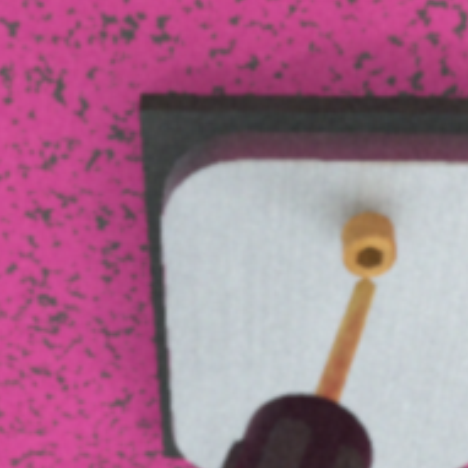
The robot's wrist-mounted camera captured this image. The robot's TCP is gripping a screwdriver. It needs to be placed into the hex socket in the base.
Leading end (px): (366, 287)
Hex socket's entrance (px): (369, 258)
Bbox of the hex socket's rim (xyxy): [356, 247, 383, 269]
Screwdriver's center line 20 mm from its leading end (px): (340, 359)
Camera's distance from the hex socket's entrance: 19.2 cm
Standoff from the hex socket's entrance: 3.0 mm
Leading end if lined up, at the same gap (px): (370, 271)
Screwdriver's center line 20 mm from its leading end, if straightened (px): (373, 383)
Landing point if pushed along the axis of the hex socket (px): (365, 273)
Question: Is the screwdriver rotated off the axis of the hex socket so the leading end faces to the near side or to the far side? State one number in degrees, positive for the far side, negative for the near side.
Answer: 12.9
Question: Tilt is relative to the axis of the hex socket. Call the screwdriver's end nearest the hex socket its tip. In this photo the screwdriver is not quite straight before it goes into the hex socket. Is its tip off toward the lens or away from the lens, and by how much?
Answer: Away from the lens, 12.9°
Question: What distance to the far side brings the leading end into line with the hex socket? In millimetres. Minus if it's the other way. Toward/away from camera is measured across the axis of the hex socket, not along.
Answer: -2.8
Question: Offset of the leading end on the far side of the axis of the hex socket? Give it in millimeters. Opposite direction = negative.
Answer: 2.8
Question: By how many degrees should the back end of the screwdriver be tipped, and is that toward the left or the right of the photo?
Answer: 12.5°, toward the right.
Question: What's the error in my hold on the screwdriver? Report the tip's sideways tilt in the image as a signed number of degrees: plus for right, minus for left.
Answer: 12.5°
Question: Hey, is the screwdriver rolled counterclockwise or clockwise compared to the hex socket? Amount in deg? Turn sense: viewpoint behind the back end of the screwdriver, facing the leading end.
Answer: Unclear from this view: somewhere between 4.0° clockwise and 26.0° counterclockwise. A closer look or another angle would help.
